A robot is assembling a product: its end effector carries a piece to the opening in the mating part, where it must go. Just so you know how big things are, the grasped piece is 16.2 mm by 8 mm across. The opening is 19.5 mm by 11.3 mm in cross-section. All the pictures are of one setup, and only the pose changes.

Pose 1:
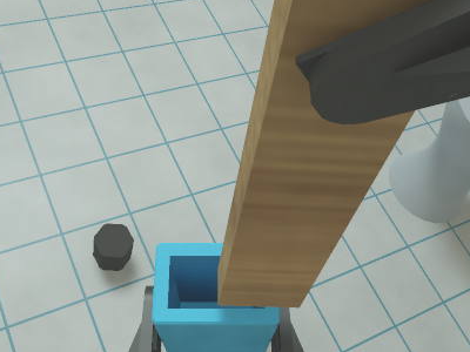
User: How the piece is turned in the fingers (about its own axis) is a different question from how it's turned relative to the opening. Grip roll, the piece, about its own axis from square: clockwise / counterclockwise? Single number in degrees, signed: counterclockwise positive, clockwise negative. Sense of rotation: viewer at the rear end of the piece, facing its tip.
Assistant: 0
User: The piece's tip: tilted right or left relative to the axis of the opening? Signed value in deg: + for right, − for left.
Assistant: -4
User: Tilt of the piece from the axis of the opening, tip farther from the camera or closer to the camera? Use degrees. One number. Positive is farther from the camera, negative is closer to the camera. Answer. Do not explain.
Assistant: -7
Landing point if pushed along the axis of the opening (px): (257, 290)
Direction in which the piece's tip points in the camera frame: [-0.09, 0.55, 0.83]

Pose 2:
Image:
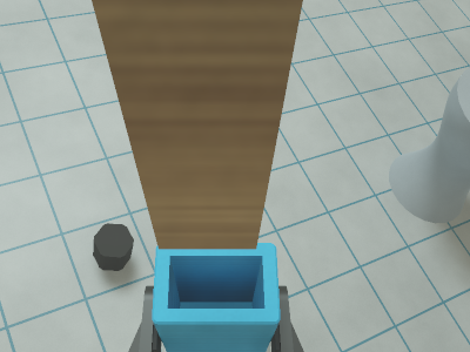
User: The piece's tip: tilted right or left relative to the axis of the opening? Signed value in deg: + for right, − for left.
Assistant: 0
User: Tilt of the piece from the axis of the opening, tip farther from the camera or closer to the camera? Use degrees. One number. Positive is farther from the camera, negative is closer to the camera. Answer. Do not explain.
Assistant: 0
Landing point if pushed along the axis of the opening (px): (209, 271)
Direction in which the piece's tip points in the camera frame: [0.00, 0.45, 0.89]

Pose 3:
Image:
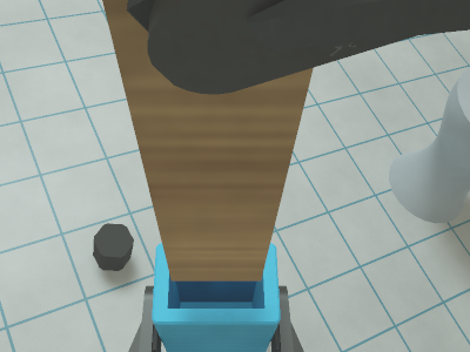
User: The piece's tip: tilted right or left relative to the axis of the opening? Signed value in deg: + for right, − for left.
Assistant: 0
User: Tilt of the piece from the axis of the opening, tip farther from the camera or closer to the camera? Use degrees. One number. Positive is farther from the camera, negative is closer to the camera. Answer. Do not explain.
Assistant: 0
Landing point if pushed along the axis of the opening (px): (216, 281)
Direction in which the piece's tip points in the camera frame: [0.00, 0.45, 0.89]

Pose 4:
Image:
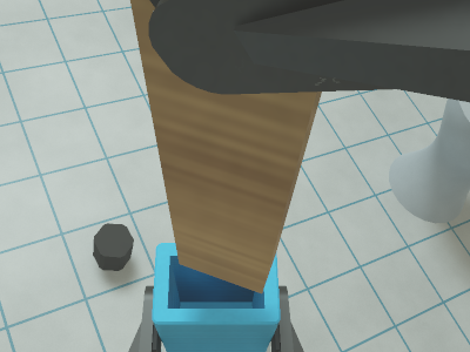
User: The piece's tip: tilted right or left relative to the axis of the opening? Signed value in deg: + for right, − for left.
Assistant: 0
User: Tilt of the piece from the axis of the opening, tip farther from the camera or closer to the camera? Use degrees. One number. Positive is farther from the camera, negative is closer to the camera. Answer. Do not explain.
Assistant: 0
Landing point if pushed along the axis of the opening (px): (226, 279)
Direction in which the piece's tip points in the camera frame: [0.00, 0.45, 0.89]

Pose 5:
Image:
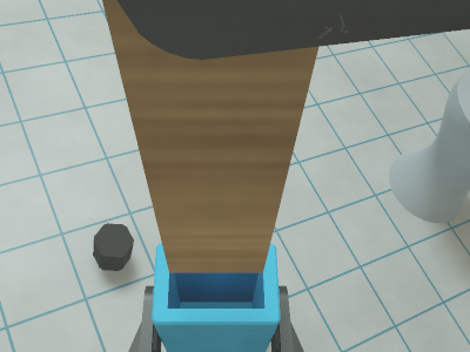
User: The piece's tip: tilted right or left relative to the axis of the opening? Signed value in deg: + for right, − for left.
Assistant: 0
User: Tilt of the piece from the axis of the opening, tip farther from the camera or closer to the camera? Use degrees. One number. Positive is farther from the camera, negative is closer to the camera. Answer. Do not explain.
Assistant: 0
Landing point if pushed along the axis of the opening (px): (216, 282)
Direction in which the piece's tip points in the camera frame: [0.00, 0.45, 0.89]

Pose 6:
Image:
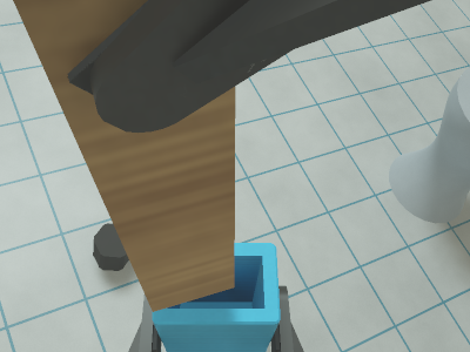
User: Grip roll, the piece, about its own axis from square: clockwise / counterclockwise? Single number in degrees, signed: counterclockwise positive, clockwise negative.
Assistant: 0
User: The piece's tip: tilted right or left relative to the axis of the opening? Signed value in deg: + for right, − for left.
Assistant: 1
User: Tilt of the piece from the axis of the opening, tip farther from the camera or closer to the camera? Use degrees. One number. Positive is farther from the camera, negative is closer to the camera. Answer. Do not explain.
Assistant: -3
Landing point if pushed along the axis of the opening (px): (189, 289)
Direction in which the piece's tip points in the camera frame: [0.03, 0.49, 0.87]
